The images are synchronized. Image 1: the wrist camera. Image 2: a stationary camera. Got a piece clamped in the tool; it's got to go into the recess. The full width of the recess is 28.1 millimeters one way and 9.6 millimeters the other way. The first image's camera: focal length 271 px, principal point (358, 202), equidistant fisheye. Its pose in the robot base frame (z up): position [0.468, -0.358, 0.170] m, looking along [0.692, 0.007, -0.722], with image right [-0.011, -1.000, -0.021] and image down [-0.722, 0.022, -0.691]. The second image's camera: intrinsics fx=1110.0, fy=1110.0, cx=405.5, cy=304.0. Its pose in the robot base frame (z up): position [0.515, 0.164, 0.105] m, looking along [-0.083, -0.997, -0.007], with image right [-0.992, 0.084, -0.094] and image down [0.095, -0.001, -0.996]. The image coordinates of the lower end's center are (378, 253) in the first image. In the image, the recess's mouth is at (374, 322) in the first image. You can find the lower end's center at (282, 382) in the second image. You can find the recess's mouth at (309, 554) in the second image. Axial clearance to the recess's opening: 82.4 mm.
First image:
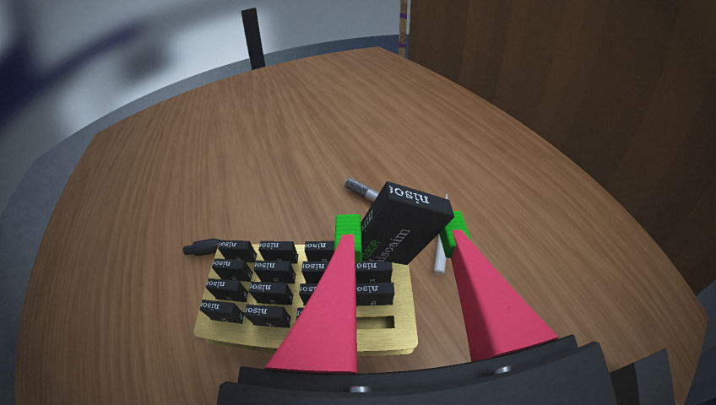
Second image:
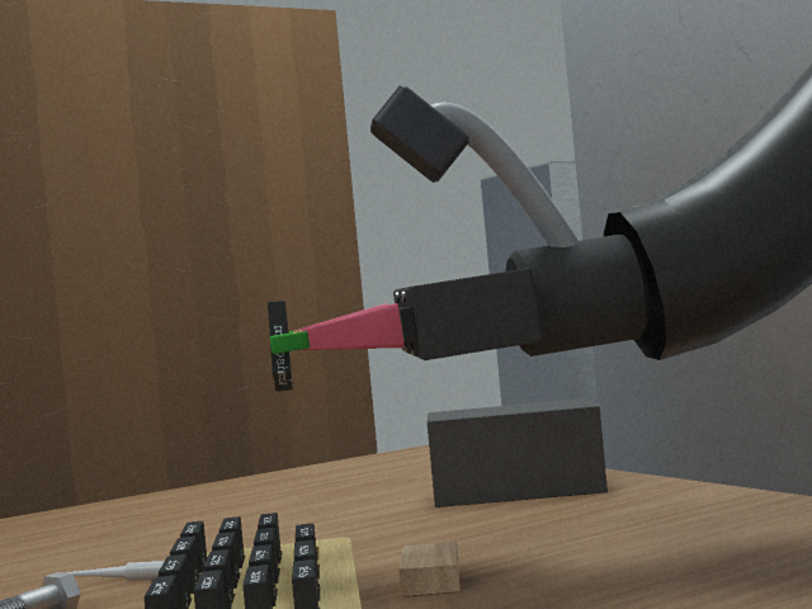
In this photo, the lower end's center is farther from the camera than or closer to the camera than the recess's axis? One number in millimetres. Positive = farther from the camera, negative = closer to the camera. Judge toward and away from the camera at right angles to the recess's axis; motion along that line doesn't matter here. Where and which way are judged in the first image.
+4.5
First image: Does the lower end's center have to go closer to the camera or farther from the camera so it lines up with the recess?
Closer
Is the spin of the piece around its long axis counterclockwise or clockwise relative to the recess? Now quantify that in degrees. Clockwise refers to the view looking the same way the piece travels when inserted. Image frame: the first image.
Counterclockwise, 1°
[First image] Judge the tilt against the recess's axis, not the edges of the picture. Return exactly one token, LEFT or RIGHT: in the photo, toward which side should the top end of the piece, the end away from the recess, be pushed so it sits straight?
LEFT
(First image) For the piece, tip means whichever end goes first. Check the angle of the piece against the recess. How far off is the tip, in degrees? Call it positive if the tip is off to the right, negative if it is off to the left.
-22°
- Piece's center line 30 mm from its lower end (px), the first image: (413, 210)
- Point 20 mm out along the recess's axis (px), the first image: (375, 312)
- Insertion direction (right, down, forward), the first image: [0.02, 0.69, 0.72]
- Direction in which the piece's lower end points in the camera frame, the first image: [-0.36, 0.64, 0.68]
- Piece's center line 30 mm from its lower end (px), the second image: (278, 323)
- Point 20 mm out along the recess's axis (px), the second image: (305, 512)
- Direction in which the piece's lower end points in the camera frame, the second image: [0.11, 0.92, -0.38]
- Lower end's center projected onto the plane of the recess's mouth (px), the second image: (299, 555)
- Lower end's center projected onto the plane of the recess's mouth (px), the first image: (373, 316)
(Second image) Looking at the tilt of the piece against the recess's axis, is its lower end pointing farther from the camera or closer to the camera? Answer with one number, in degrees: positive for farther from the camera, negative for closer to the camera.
-22
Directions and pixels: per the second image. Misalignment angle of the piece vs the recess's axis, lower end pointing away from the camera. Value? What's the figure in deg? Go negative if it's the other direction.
-22
